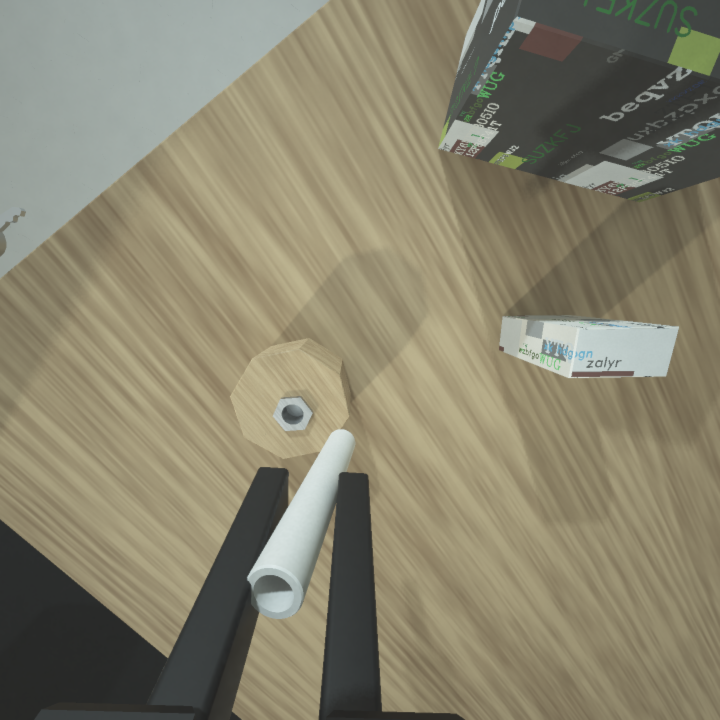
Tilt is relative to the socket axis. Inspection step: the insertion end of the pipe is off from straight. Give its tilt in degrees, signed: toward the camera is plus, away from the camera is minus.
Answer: -3°

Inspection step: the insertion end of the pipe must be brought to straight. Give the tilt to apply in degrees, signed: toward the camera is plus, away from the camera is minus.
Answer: 3°

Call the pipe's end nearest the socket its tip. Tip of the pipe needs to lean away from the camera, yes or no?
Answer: No

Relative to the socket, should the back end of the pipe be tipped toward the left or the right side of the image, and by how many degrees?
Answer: Toward the right side, 10 degrees

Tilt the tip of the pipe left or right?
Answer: Left

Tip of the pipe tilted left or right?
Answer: Right

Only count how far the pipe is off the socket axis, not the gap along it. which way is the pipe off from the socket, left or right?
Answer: right

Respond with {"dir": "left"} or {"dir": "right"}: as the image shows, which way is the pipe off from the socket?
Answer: {"dir": "right"}

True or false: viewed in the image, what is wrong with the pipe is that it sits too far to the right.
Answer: True

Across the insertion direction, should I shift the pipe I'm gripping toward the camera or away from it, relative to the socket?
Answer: I should shift it away from the camera.
